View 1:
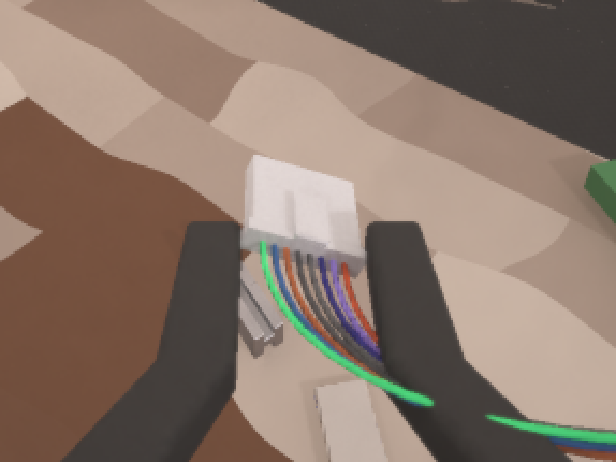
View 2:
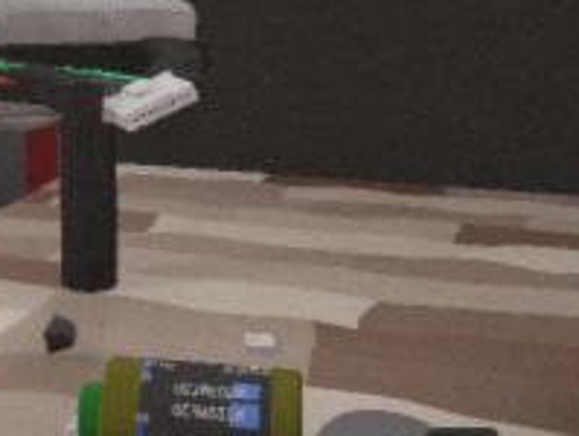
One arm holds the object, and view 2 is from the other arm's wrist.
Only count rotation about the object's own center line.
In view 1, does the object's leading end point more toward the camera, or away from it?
away
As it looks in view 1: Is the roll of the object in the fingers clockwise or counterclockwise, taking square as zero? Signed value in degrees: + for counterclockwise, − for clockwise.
-22
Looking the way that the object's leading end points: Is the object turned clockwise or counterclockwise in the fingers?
clockwise
